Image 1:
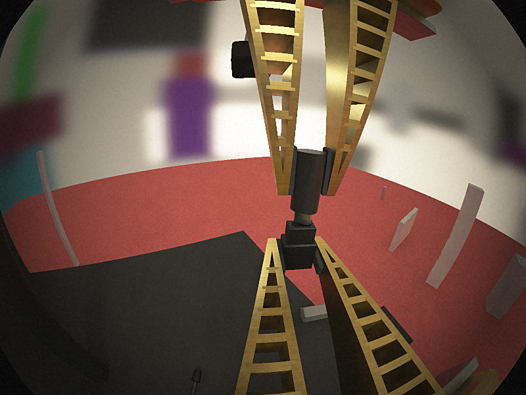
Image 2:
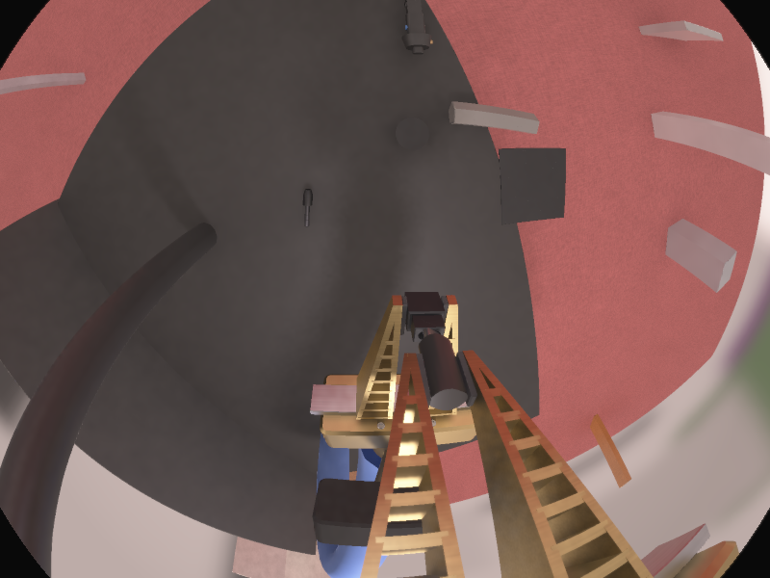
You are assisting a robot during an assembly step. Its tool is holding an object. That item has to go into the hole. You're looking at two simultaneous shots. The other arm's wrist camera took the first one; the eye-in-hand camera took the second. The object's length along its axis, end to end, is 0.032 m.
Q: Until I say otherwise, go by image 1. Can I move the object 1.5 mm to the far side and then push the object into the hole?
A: No. That move goes the wrong way. Roll the object 32.0 degrees counterclockwise, as seen from its back end. Shift the object 1.5 mm to the near side. Then push it straight in.
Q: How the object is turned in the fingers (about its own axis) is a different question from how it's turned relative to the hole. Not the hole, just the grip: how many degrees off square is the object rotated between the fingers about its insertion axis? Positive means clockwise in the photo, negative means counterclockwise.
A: 32.0°
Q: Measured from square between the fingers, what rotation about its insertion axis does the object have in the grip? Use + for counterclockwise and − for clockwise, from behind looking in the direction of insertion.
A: -32.0°
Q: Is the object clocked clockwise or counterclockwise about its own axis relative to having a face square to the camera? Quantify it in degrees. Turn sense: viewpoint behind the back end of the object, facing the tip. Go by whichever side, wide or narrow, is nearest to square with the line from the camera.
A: Clockwise, 13.0 degrees
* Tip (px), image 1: [301, 222]
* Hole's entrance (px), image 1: [301, 224]
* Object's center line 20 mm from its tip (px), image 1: [307, 180]
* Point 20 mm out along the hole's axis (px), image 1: [307, 181]
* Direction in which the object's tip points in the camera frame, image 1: [-0.04, 0.91, 0.40]
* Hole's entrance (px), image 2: [429, 335]
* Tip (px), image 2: [431, 333]
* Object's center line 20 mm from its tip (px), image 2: [441, 371]
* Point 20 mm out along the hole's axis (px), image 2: [439, 373]
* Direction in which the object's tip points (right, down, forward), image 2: [-0.05, -0.53, 0.85]
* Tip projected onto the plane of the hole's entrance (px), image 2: [431, 332]
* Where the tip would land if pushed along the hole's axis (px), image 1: [301, 222]
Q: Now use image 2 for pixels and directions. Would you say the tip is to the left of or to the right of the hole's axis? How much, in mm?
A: Right, 1.0 mm
